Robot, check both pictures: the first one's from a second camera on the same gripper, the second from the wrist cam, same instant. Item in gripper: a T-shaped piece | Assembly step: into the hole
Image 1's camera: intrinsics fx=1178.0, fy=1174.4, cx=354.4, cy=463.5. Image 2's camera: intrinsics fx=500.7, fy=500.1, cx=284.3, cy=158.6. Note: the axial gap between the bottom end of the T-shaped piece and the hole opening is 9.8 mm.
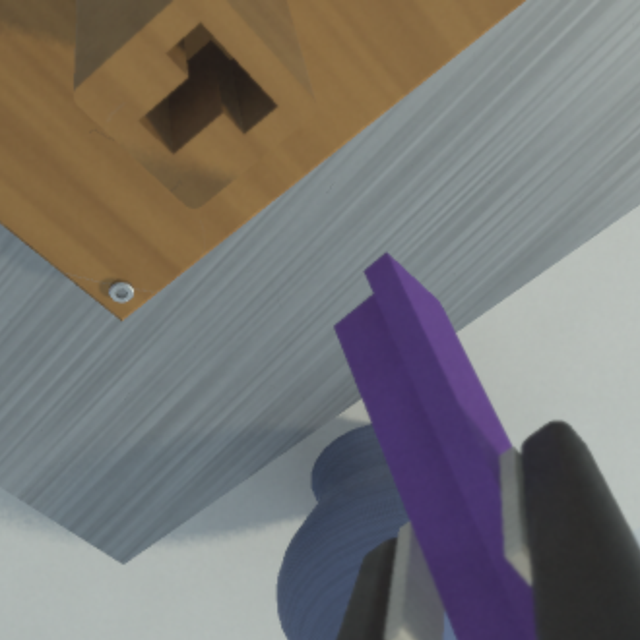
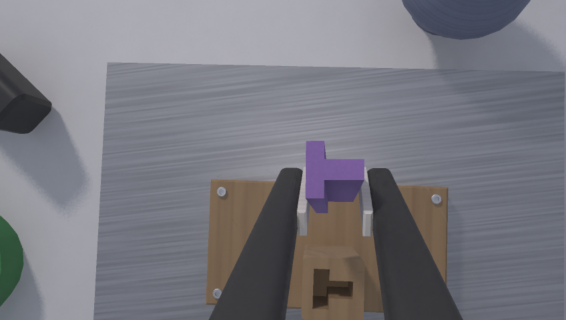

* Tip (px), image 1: (378, 306)
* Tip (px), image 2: (334, 195)
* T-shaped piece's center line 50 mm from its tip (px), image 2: (334, 177)
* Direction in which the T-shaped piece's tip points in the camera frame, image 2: [0.10, 0.16, 0.98]
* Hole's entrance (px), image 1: (197, 102)
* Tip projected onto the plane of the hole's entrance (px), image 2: (333, 194)
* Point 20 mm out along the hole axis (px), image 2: (335, 302)
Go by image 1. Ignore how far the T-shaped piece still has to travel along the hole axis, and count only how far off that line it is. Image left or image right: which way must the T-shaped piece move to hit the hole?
Image left
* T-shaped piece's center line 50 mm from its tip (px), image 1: (502, 587)
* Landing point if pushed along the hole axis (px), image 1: (366, 266)
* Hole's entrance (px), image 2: (333, 289)
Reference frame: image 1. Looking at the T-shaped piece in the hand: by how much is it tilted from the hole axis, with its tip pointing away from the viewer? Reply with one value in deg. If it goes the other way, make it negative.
-3
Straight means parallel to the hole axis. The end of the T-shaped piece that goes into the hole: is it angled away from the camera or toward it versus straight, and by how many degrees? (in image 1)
Toward the camera, 3°
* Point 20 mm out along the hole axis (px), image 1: (208, 183)
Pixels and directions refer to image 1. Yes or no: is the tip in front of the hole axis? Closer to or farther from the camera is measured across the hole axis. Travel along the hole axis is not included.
No
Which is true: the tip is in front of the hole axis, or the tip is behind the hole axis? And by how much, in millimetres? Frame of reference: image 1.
Behind, 29.5 mm
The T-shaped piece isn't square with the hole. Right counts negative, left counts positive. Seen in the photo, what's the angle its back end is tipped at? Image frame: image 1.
-5°
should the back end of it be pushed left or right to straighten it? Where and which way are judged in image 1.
left
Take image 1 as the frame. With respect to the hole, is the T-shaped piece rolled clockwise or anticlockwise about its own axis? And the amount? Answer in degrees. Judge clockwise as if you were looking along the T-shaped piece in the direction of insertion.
Anticlockwise, 1°
